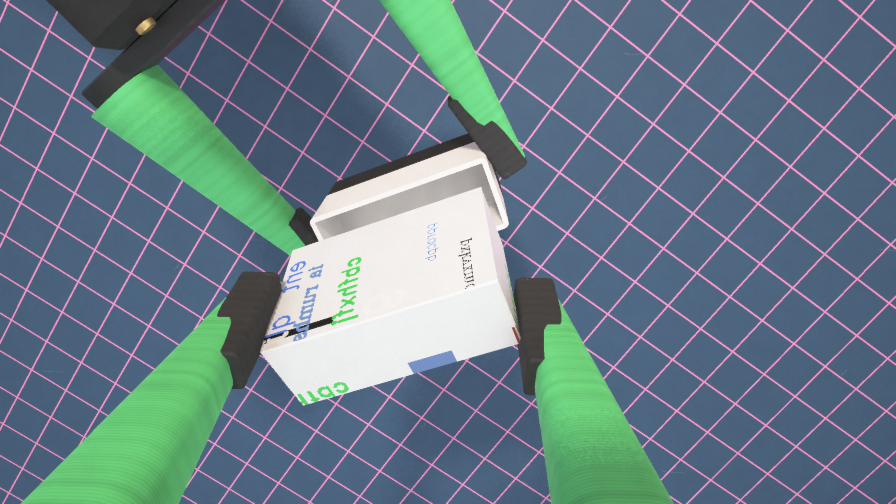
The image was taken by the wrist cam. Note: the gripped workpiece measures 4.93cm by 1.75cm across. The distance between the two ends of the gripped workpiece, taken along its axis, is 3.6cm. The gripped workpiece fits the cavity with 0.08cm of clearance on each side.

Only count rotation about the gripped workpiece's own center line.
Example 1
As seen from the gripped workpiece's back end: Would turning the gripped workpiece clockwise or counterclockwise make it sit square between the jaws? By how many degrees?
clockwise, 21 degrees
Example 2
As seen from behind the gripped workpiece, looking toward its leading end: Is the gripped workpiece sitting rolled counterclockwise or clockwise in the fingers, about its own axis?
counterclockwise
